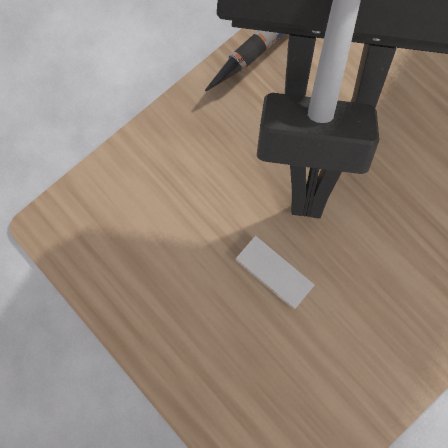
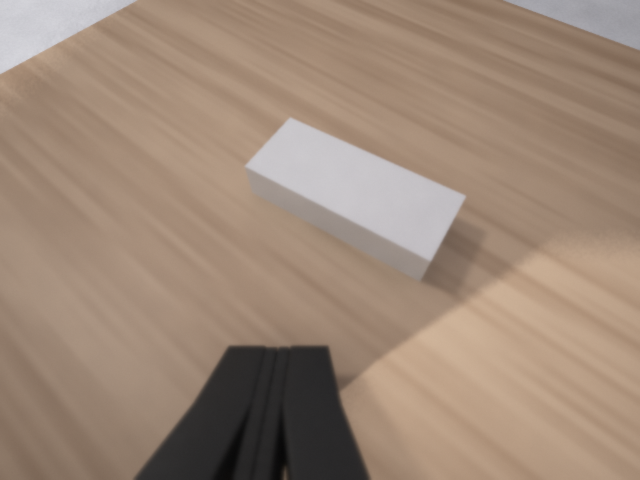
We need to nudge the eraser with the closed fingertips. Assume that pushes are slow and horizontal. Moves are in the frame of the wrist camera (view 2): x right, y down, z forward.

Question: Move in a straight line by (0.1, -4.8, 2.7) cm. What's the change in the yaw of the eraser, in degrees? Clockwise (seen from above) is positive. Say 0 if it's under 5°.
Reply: 33

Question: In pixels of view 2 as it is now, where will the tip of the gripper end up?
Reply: (294, 169)

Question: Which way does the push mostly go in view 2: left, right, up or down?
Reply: up

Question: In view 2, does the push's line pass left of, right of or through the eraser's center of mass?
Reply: Left of it

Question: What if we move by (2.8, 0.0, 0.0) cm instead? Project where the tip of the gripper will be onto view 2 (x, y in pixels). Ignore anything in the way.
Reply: (413, 374)
